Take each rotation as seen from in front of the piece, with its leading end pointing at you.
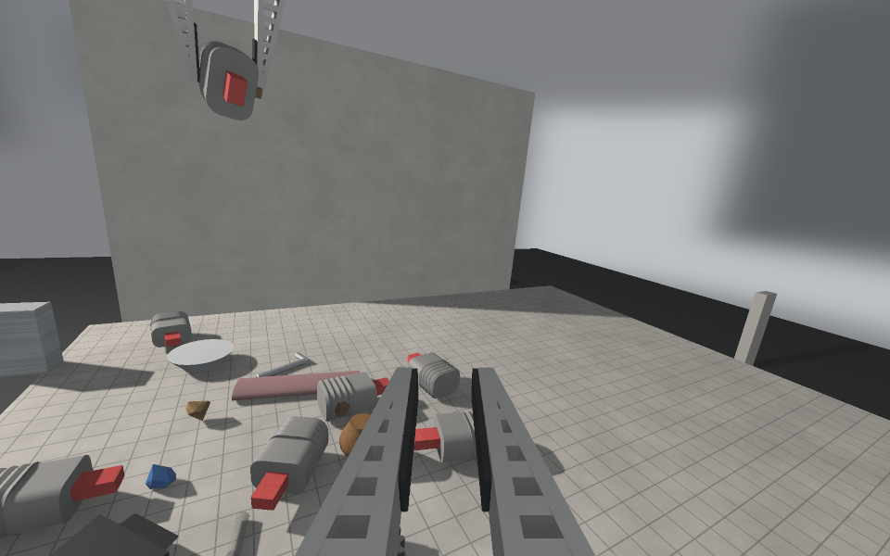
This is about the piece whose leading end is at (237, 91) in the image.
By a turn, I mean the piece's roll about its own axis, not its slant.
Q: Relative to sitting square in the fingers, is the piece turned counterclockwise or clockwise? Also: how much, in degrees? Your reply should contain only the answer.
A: clockwise, 9.1°

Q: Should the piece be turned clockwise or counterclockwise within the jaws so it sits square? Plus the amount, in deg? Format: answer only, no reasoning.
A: counterclockwise, 9.1°
